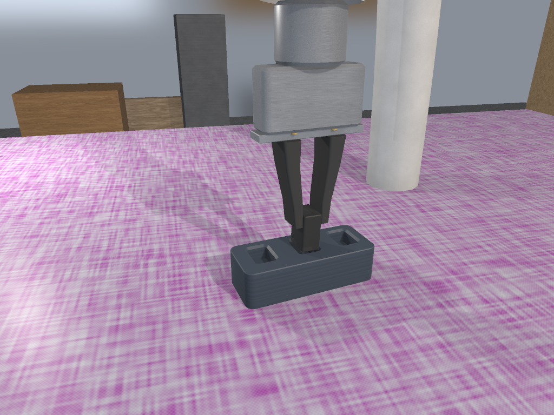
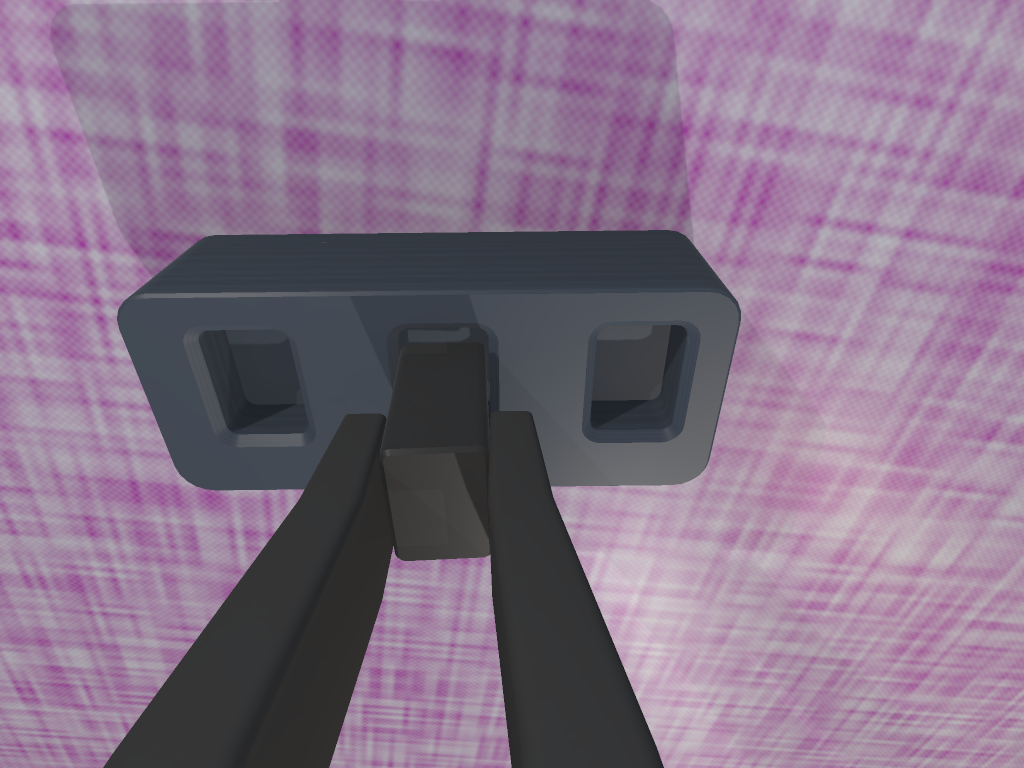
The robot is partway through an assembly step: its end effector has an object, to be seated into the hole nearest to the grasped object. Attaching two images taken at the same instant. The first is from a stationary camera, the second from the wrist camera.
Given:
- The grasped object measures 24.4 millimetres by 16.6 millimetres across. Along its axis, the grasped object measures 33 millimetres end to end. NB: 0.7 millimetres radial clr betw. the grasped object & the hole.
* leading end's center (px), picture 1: (304, 244)
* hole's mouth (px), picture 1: (303, 244)
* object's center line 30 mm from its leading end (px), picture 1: (306, 213)
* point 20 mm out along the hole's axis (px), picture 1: (304, 224)
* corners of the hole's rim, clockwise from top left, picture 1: (288, 240), (306, 236), (319, 249), (300, 253)
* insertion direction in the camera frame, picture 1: [0.00, 0.91, 0.41]
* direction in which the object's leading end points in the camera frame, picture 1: [-0.04, 0.92, 0.40]
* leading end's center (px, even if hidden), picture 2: (447, 393)
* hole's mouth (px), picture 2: (445, 388)
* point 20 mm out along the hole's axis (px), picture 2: (436, 451)
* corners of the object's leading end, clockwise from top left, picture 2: (403, 346), (482, 343), (486, 436), (415, 439)
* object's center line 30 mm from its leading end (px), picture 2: (440, 497)
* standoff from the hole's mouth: 0.4 mm
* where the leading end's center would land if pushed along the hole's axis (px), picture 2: (447, 392)
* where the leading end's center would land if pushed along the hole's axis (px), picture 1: (304, 245)
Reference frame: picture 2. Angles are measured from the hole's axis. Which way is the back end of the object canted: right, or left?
It's canted right.
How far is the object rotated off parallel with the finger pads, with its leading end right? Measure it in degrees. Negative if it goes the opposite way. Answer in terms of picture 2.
-2
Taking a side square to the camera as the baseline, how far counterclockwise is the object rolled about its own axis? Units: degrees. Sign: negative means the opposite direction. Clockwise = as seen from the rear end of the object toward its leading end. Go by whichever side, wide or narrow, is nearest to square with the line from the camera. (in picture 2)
+7
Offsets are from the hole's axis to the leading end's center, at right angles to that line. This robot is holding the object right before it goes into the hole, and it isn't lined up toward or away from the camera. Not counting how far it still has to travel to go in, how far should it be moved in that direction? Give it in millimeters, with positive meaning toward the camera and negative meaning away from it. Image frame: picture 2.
+1.0 mm
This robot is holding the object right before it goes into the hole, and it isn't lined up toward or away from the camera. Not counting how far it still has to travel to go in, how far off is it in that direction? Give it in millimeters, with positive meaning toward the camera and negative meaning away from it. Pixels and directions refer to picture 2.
-1.0 mm
